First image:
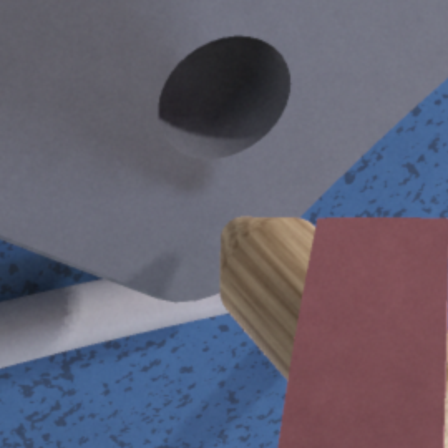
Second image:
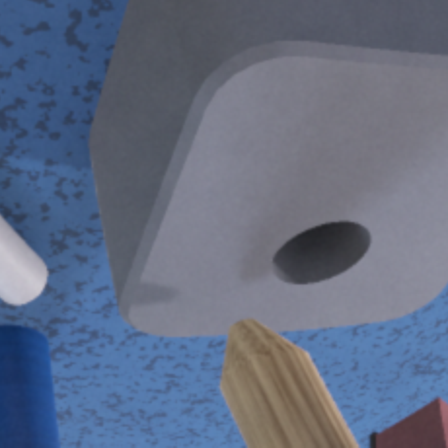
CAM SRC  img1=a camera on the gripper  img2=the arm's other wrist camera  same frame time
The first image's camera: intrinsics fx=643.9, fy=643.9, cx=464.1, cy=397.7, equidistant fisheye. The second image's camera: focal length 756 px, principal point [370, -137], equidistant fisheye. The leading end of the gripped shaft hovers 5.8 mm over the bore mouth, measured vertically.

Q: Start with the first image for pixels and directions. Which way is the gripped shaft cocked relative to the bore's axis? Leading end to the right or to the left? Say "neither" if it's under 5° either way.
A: left
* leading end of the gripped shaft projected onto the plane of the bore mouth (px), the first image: [221, 206]
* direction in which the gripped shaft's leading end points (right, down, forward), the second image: [-0.46, -0.53, 0.71]

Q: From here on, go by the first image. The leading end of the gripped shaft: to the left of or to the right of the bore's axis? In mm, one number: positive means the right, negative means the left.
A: -7.6

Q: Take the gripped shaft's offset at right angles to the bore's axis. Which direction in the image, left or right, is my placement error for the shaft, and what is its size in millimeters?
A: Left, 7.6 mm
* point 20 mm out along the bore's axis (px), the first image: [289, 190]
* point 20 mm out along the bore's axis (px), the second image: [369, 355]
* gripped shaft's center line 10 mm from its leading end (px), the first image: [276, 274]
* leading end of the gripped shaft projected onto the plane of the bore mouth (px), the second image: [232, 296]
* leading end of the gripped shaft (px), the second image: [242, 325]
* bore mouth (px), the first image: [226, 99]

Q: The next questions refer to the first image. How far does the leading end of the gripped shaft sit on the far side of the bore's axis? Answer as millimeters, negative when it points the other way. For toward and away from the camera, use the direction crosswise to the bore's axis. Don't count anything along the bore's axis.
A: +14.7

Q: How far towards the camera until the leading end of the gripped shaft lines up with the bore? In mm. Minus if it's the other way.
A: +14.7
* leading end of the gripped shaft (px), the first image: [235, 231]
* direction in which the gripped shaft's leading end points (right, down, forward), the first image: [-0.69, -0.65, 0.32]

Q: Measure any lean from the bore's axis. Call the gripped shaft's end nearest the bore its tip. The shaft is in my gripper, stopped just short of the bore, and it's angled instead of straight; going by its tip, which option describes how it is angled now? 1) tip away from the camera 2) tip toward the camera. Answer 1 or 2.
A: 2

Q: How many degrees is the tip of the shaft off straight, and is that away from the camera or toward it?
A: 2°, toward the camera
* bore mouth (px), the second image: [322, 254]
